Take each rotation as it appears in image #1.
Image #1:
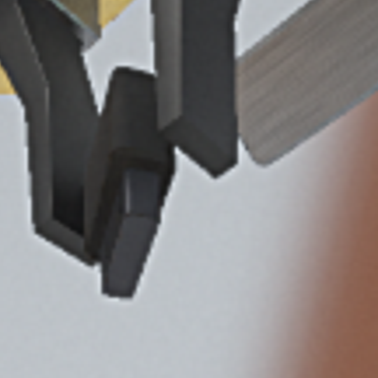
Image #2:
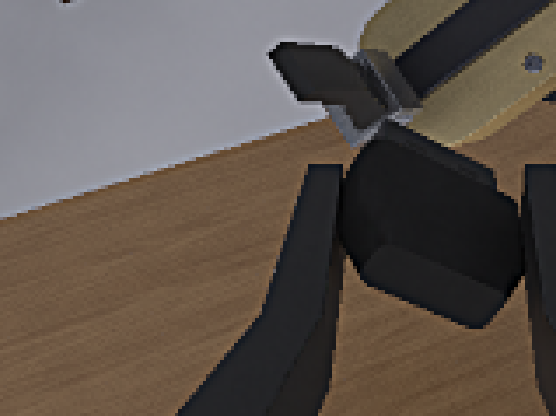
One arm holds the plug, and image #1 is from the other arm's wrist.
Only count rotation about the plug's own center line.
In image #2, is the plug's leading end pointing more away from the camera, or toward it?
away

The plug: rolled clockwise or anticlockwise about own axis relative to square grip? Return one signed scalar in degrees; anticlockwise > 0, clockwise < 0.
30
